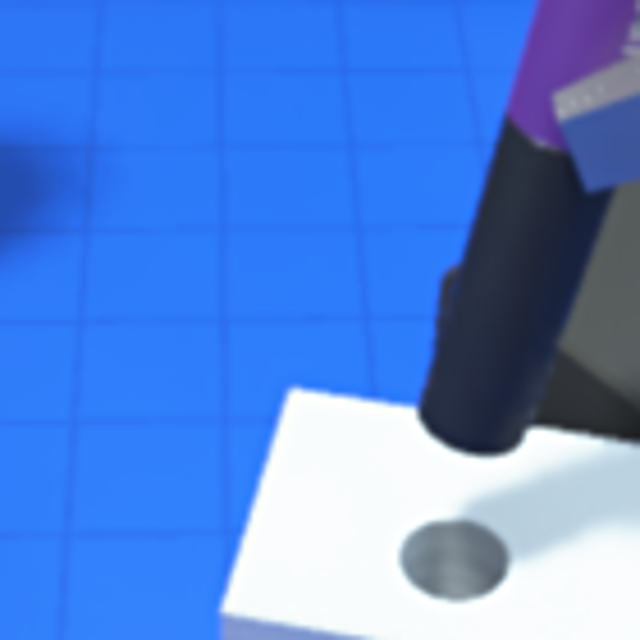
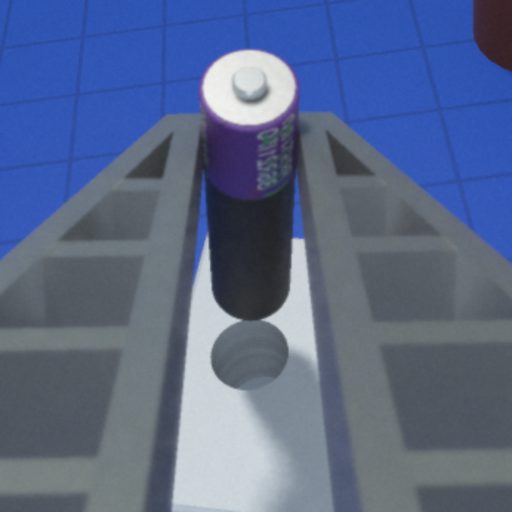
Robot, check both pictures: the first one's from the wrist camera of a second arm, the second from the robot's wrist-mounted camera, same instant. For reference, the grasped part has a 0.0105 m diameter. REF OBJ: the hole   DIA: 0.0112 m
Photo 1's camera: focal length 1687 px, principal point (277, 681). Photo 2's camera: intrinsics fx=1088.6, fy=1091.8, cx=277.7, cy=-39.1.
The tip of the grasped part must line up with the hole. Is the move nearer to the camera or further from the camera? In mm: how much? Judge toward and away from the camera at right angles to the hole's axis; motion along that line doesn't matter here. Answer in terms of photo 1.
Nearer, 2.3 mm
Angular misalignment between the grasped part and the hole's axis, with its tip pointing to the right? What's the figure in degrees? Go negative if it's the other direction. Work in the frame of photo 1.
-8
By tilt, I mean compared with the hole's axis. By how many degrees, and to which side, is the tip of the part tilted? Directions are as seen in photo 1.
8° to the left
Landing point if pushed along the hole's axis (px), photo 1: (453, 542)
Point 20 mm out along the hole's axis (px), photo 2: (229, 266)
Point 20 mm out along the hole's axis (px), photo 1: (475, 411)
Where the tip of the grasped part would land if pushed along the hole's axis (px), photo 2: (265, 352)
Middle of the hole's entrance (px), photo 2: (249, 353)
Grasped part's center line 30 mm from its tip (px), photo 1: (568, 126)
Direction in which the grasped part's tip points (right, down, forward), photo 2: [-0.01, 0.68, 0.73]
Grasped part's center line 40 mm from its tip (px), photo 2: (249, 109)
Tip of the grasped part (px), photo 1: (470, 425)
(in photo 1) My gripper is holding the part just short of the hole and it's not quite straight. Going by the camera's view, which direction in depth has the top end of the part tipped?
Away from the camera
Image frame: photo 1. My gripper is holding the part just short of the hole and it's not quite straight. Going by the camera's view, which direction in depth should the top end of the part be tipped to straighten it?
Toward the camera
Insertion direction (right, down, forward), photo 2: [0.11, 0.79, 0.61]
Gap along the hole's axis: 16.0 mm
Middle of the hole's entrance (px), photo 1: (454, 559)
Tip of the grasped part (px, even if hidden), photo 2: (250, 284)
